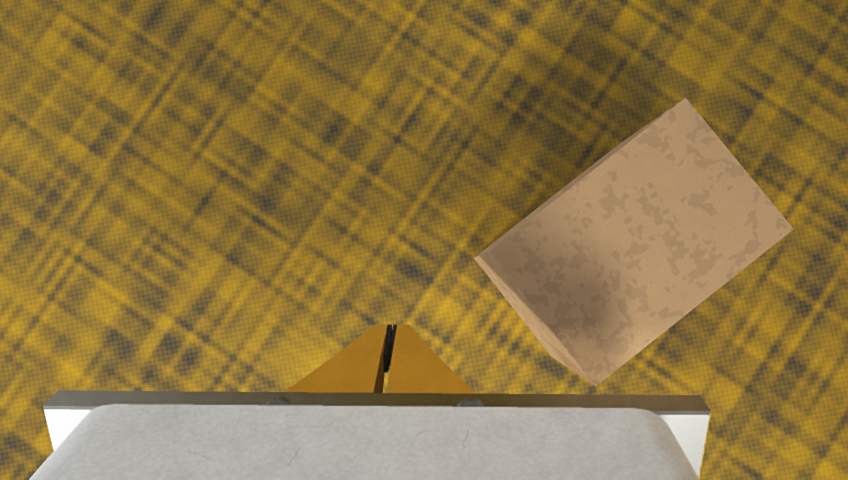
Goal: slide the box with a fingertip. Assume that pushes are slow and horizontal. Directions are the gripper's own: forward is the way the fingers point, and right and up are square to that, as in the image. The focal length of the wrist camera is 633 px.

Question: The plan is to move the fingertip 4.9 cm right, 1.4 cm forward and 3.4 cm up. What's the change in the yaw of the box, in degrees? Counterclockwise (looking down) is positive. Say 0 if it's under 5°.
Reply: -29

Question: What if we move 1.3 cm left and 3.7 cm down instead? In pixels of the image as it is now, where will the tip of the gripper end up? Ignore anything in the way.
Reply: [349, 451]

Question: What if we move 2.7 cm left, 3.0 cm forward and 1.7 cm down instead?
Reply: [313, 335]

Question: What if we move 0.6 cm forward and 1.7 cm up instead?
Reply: [392, 261]

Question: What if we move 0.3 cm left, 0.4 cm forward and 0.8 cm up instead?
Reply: [382, 297]
